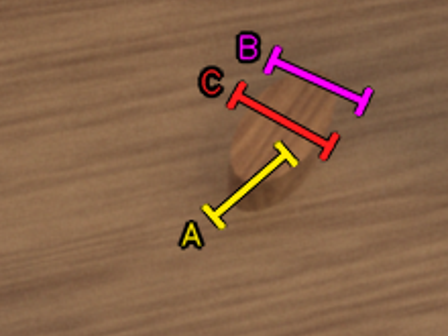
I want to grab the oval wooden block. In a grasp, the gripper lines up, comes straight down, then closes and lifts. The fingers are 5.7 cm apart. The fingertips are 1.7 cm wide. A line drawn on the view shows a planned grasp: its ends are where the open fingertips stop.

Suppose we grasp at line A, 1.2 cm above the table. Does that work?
No
